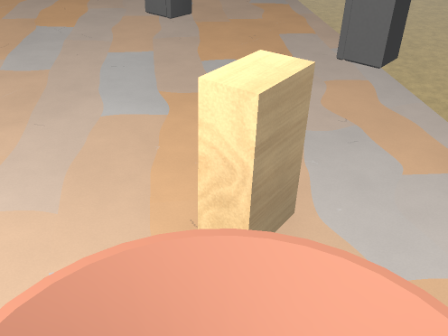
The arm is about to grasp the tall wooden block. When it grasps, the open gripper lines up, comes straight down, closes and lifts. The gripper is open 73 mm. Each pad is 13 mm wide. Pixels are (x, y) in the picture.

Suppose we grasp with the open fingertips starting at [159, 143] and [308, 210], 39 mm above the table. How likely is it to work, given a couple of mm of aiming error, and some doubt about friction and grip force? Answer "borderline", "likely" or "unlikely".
likely
